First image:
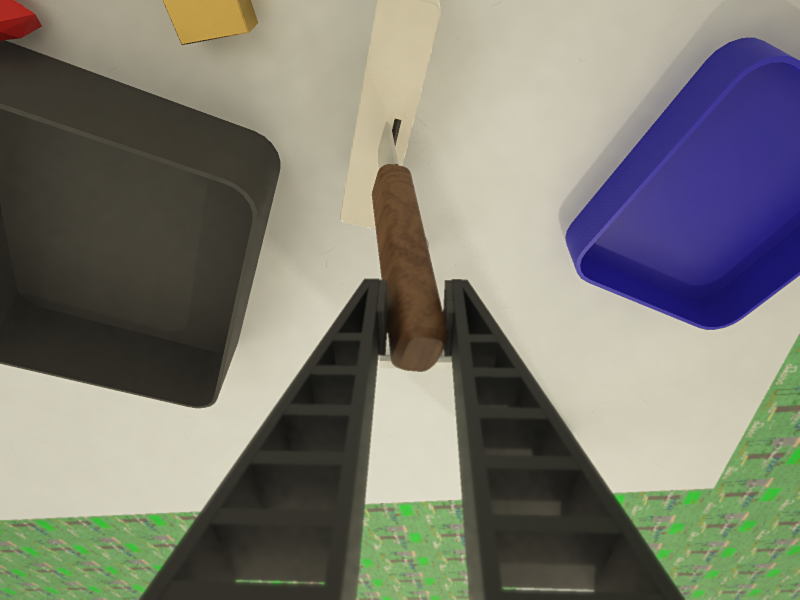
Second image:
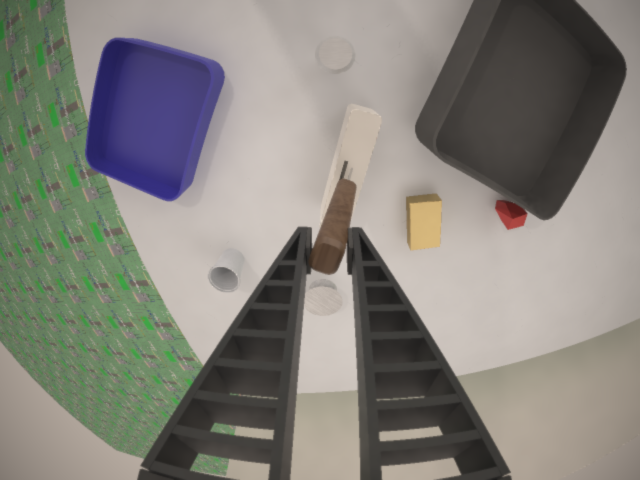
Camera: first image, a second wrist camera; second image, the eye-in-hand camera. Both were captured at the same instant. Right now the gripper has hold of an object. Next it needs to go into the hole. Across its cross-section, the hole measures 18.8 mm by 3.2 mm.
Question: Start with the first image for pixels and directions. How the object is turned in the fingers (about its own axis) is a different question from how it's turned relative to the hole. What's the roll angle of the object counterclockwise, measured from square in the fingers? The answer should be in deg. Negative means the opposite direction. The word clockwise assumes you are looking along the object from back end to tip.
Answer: -17
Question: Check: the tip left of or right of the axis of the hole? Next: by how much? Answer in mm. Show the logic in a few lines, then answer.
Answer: Tip at (382, 135), hole at (393, 138)
Gap along the axis ≈ 1.3 mm
Pushed straight in, it lands at (382, 133)
Its miss has a component of 11.2 px left
Scale that way ≈ 2.19 px/mm
Offset = 11.2 / 2.19 = 5.1 mm
Answer: 5.1 mm left
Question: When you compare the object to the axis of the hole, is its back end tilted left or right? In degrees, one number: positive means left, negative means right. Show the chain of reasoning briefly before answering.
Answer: Tip at (382, 135)
50 mm back along its center line: (393, 196)
If it were straight, that would be at (375, 191)
The difference has a component of 18.2 px right
At about 2.62 px/mm, that's 18.2 / 2.62 = 6.9 mm
Its back end leans asin(6.9 / 50) = 8° that way, so its tip points left
Answer: -8
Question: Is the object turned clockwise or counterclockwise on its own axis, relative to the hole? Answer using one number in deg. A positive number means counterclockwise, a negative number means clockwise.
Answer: -3
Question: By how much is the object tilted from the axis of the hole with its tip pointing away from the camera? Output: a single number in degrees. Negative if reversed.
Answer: -2
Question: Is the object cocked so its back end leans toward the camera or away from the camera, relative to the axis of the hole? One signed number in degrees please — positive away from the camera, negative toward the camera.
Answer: 2
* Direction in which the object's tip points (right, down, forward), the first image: [-0.11, -0.70, 0.70]
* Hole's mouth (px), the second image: (343, 171)
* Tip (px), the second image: (349, 175)
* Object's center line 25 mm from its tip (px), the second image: (346, 184)
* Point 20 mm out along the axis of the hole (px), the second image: (344, 180)
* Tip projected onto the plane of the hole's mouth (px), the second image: (349, 174)
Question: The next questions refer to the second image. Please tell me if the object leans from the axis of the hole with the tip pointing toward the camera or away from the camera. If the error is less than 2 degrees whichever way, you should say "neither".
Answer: Away
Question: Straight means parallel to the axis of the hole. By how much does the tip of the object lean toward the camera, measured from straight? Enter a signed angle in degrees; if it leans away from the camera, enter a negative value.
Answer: -4°
